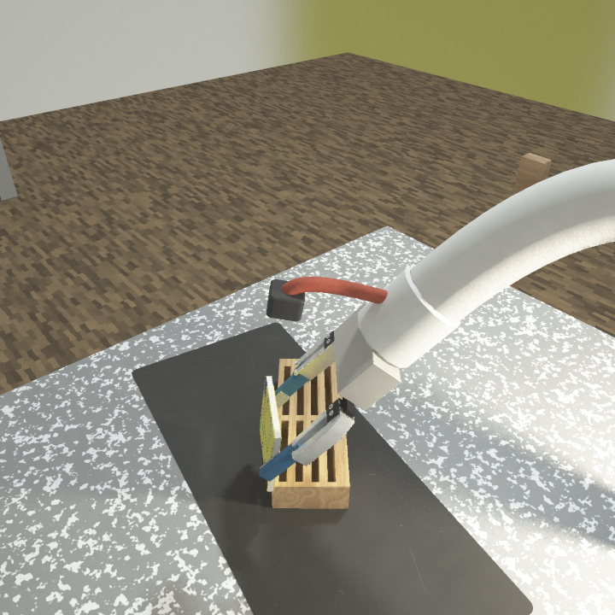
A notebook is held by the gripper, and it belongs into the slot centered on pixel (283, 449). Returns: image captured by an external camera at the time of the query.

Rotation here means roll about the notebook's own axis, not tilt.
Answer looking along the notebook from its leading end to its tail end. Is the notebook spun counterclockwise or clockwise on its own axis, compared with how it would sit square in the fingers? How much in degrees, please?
9° clockwise
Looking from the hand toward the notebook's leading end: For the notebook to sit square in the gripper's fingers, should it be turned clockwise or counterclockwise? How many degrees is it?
9° clockwise
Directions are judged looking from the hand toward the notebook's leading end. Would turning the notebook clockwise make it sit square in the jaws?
Yes
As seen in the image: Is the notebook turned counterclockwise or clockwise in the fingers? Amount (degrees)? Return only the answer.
9° counterclockwise
